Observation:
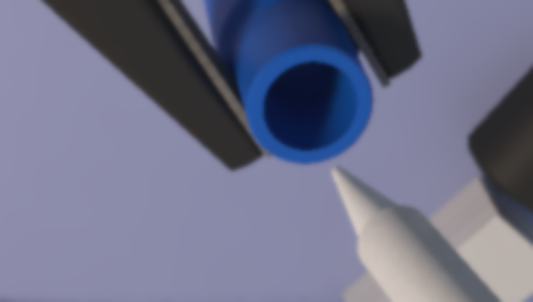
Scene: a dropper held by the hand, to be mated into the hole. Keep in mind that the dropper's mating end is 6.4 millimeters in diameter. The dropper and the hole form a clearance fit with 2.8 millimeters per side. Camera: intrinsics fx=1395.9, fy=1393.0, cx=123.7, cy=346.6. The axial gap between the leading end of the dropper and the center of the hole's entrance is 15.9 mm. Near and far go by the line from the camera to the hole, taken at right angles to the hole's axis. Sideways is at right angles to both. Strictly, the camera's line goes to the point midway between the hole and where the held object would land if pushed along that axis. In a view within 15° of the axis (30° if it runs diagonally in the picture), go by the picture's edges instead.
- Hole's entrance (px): x=310, y=106
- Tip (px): x=337, y=171
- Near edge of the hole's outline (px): x=294, y=64
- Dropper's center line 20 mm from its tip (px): x=399, y=246
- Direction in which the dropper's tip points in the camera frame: [-0.20, -0.51, 0.84]
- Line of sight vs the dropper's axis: 31 deg
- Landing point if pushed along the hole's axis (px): x=318, y=119
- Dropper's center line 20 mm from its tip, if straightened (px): x=365, y=249
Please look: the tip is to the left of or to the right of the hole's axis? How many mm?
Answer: 0.4 mm right
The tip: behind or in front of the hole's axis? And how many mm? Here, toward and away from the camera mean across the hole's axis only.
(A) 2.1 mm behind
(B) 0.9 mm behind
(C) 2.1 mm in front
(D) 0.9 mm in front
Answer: A
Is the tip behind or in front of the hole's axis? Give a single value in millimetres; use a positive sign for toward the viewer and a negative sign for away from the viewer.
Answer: -2.1
